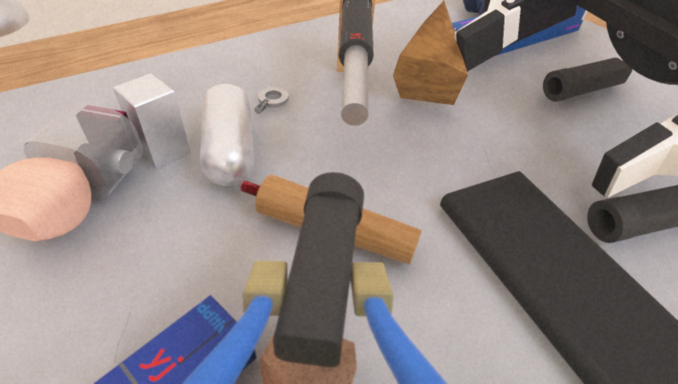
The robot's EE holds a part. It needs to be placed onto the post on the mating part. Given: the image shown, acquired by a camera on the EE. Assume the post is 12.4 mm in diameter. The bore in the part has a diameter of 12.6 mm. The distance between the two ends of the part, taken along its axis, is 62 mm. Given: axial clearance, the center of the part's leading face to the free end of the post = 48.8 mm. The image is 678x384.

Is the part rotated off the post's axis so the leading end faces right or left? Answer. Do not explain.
right

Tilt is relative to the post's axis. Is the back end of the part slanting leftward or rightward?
It slants leftward.

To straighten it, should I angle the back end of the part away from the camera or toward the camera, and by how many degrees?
Away from the camera, 2.9 degrees

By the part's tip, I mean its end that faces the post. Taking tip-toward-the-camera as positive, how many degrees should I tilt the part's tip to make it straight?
2.9 degrees

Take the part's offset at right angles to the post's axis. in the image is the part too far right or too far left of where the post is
too far left

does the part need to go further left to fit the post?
no

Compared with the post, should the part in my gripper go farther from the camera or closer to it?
It should go closer to the camera.
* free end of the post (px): [354, 114]
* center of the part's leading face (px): [336, 193]
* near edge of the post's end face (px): [355, 103]
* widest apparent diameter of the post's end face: 27 px
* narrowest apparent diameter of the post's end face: 23 px
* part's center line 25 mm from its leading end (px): [326, 244]
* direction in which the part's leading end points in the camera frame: [0.12, -0.67, 0.73]
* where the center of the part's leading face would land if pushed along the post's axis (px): [341, 116]
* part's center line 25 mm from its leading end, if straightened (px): [332, 247]
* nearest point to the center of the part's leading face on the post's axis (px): [352, 191]
